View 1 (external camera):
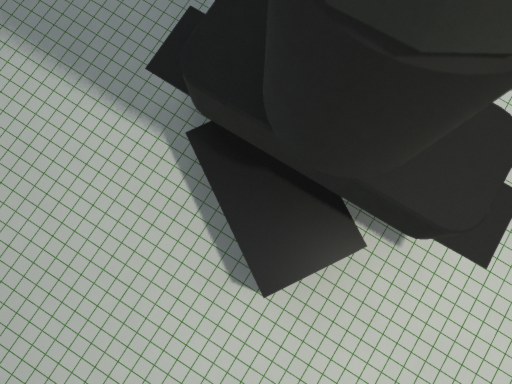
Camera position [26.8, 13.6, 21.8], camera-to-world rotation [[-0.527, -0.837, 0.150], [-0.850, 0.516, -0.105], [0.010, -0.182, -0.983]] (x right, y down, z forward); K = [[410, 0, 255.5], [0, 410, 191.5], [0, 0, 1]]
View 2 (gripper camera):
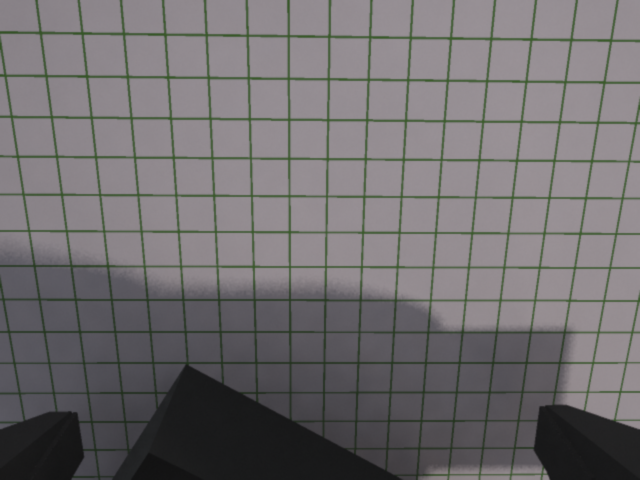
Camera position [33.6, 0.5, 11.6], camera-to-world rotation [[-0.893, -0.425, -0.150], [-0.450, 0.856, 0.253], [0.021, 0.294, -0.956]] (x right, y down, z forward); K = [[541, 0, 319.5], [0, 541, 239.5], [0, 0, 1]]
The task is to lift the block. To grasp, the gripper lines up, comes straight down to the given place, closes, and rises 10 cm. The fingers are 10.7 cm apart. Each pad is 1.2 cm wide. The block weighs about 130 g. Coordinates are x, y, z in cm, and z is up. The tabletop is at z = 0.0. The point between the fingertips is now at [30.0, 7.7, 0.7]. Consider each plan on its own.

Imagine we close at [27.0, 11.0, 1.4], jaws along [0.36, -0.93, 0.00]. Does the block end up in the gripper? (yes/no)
yes

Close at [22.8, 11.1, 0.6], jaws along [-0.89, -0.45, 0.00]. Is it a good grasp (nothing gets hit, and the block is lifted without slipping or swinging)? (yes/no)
no

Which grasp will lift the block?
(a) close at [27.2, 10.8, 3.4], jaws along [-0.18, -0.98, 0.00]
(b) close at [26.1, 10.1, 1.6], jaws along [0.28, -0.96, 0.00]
(b)

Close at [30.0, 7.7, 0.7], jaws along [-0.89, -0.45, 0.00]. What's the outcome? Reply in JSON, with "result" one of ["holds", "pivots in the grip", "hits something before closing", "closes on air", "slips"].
{"result": "slips"}

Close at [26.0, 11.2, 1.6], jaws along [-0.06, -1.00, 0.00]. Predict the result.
It's held firmly, and lifts cleanly.

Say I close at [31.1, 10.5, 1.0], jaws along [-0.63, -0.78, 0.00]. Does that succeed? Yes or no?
Yes

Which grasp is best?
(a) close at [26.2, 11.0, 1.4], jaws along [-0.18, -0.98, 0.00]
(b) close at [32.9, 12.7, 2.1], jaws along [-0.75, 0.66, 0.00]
(a)
